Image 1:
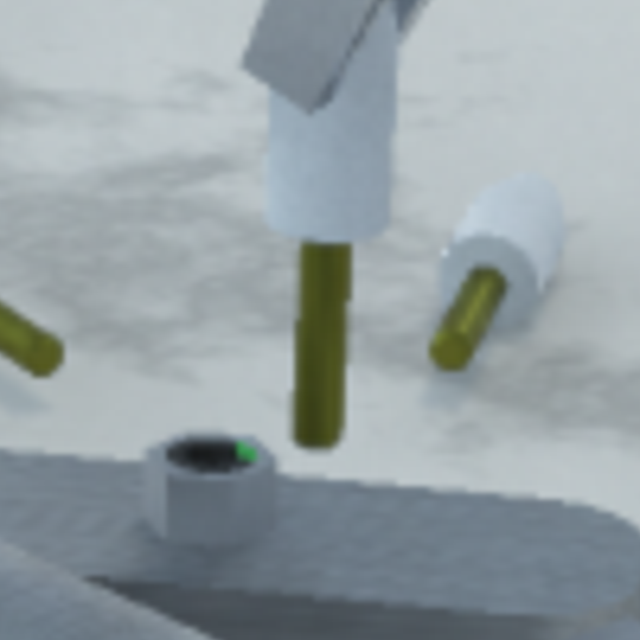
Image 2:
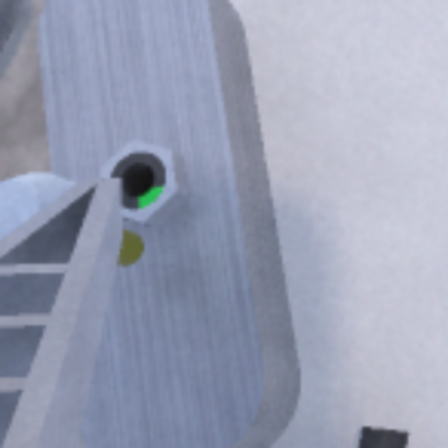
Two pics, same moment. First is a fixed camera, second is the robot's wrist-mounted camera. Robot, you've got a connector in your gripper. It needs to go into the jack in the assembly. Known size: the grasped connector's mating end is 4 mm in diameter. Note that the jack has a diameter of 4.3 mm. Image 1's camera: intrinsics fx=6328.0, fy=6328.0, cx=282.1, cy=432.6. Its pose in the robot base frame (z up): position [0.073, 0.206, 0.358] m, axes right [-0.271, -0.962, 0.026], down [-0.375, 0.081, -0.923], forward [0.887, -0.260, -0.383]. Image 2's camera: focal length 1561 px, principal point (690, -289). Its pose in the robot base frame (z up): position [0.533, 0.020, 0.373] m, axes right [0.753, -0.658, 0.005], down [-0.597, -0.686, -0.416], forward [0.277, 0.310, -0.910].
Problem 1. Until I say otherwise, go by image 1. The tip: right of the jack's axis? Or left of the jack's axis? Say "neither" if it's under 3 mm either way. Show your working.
Tip at (316, 445), jack at (211, 455)
Gap along the axis ≈ 2.2 mm
Pushed straight in, it lands at (315, 472)
Its miss has a component of 104.7 px right
Scale that way ≈ 13.18 px/mm
Offset = 104.7 / 13.18 = 7.9 mm
So: Right
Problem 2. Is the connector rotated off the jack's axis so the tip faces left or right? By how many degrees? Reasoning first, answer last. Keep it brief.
Tip at (316, 445)
20 mm back along its center line: (328, 195)
If it were straight, that would be at (324, 196)
The difference has a component of 4.4 px right
At about 13.45 px/mm, that's 4.4 / 13.45 = 0.3 mm
Its rear end leans asin(0.3 / 20) = 1° that way, so its tip points left
So: 1° left
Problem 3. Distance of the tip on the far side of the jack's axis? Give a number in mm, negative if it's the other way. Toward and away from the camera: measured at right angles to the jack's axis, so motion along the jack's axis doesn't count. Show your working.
Image 1: tip at (316, 445), jack at (211, 455)
Image 2: tip at (128, 249), jack at (137, 180)
Let g be the gap along the axis, d the offset away from image 1's camera, and s the offset to the right in image 1
s ≈ 7.9 mm
In image 1 it looks 1.0 mm out along the axis: 0.92 g + 0.39 d = 1.0
In image 2 it looks -2.9 mm out along the axis: 0.34 g - 0.64 d - 0.69 s = -2.9
Solving: g = 2.3 mm, d = -2.8 mm
So: -2.8
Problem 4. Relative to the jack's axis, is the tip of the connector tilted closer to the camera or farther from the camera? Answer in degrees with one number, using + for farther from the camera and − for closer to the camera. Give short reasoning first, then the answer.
If it were straight, the connector would be seen about 67° from end-on
It's seen about 68° from end-on
Its rear end leans 68 - 67 = 1° farther from the camera, so its tip points closer to the camera
So: -1
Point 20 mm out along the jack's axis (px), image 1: (217, 209)
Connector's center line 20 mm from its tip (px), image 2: (73, 232)
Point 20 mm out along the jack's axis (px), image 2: (81, 155)
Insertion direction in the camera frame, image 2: [0.00, 0.42, 0.91]
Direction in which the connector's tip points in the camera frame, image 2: [-0.02, 0.41, 0.91]
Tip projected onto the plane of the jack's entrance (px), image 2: (134, 251)
